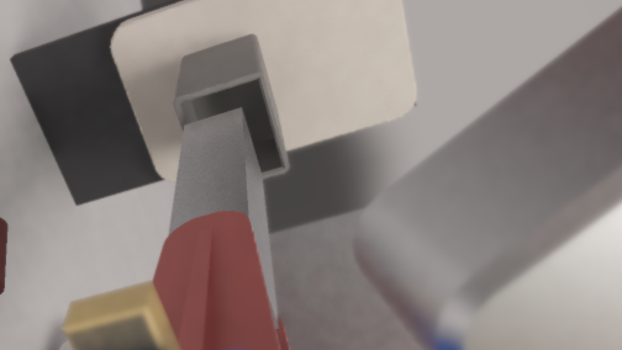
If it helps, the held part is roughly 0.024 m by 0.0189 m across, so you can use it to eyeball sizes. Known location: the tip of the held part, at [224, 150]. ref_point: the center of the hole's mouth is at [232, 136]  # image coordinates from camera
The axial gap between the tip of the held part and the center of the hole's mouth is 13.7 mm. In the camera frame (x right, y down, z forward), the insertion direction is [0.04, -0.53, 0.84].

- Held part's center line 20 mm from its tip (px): [223, 174]
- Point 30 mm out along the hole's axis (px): [234, 171]
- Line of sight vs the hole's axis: 19.9 degrees
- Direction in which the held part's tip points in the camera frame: [0.04, -0.53, 0.84]
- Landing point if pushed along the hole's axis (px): [223, 135]
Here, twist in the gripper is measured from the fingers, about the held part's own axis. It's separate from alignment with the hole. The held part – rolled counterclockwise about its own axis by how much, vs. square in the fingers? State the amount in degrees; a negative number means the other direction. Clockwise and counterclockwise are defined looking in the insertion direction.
0.0
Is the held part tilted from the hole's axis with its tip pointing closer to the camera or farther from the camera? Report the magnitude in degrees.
0.0 degrees
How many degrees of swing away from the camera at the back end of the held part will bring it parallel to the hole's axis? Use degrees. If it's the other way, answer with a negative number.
0.0
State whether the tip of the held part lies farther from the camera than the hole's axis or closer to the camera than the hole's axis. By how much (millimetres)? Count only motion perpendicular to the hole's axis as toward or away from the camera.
0 mm
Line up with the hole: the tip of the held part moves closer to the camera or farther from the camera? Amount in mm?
0 mm
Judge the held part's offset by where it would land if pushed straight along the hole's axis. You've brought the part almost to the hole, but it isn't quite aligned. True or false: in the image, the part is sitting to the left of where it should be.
True
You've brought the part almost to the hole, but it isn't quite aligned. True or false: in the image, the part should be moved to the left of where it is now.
False
